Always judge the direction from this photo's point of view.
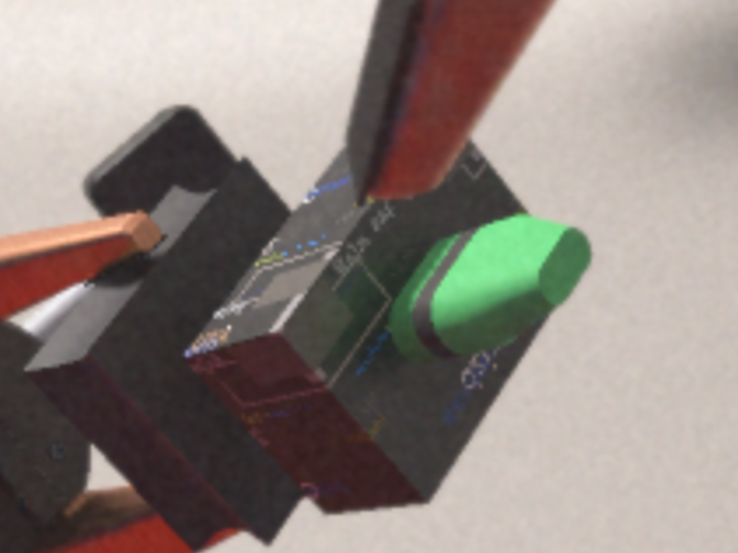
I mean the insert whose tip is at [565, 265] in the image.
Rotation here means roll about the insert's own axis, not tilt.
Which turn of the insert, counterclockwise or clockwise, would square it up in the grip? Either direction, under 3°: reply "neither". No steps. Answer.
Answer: clockwise
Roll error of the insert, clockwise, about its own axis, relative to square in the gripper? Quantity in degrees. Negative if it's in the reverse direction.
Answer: -6.8
